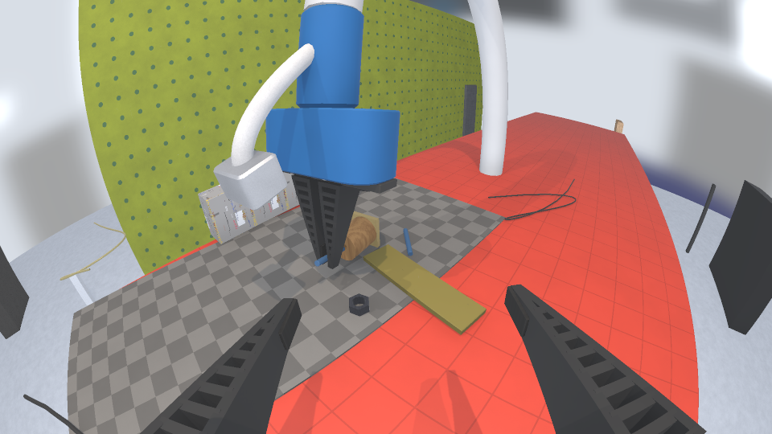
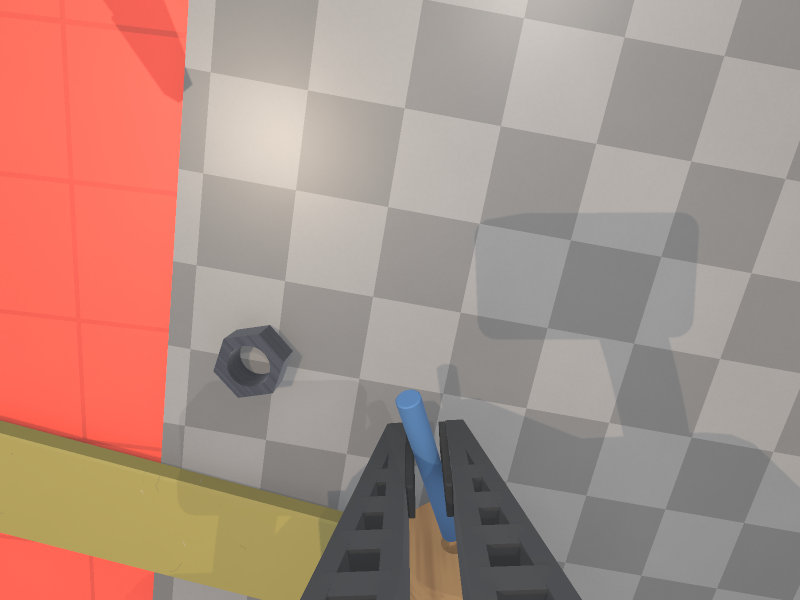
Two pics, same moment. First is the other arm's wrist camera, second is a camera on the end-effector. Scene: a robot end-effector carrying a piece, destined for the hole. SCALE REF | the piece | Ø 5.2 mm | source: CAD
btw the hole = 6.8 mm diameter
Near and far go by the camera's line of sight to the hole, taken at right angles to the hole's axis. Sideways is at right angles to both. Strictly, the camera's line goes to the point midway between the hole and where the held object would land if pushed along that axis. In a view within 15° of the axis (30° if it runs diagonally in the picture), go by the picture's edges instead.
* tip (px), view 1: x=342, y=248
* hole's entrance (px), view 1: x=344, y=246
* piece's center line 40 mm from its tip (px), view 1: x=321, y=261
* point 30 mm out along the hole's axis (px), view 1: x=323, y=262
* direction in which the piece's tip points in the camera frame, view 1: [0.34, -0.18, 0.92]
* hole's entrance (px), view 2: x=454, y=543
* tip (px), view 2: x=451, y=532
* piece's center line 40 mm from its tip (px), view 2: x=415, y=420
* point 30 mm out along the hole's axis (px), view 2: x=452, y=434
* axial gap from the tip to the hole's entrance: 2.8 mm
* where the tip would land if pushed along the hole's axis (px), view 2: x=451, y=541
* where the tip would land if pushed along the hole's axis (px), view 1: x=344, y=247
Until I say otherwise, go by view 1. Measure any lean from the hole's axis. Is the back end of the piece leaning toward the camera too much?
Yes
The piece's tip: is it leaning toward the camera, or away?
away
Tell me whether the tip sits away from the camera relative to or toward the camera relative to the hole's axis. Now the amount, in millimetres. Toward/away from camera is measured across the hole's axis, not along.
toward, 0.1 mm
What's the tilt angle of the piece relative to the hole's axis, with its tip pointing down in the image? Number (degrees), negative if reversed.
+4
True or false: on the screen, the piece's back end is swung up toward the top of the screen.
True
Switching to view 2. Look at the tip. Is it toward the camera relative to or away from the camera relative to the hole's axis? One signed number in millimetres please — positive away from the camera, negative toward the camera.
+0.4
